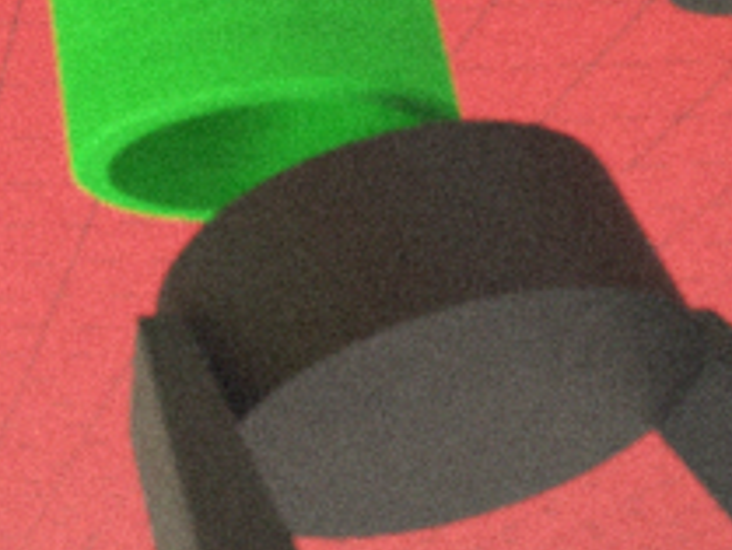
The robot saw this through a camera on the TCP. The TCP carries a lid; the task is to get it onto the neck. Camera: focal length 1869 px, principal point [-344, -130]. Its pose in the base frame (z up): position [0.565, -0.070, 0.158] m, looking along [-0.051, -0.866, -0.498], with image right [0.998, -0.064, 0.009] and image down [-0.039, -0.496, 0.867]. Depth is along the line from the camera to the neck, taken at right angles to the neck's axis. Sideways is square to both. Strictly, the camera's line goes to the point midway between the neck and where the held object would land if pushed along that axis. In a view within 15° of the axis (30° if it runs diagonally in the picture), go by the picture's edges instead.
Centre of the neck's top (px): [264, 159]
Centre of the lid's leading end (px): [378, 257]
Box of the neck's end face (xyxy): [80, 88, 456, 220]
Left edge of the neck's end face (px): [82, 183]
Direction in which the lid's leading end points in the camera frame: [-0.13, -0.70, 0.70]
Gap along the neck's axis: 7.3 mm
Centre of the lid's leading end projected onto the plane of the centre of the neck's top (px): [358, 161]
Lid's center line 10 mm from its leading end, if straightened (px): [407, 398]
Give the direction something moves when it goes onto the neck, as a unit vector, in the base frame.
[0.00, 0.00, -1.00]
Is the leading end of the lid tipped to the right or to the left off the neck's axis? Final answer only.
Left
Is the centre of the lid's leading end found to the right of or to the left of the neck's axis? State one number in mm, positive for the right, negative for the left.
6.5
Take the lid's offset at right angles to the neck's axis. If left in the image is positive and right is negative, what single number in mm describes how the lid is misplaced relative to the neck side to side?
-6.5 mm
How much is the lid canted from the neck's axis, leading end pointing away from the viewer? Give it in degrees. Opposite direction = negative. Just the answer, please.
12
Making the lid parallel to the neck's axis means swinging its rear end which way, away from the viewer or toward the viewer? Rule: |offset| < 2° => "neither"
Away
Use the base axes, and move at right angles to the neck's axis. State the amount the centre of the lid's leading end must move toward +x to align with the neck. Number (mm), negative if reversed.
-7.0
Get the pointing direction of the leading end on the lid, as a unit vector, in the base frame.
[-0.14, -0.25, -0.96]
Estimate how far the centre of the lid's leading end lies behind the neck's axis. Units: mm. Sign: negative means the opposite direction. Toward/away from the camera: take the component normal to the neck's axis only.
3.0
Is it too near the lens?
No
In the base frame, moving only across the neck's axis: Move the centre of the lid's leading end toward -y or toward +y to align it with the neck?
+y
